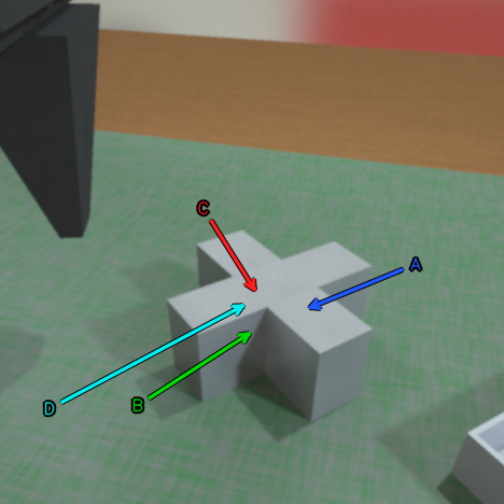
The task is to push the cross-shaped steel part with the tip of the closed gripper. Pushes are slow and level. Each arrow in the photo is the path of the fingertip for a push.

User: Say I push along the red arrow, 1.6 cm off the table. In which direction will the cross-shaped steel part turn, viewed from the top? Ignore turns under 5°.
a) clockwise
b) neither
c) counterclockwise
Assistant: b

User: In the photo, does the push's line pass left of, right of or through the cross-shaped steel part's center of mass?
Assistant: Through it

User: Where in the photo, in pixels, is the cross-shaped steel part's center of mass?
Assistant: (273, 315)

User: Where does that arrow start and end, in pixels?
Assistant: From (211, 221) to (254, 289)
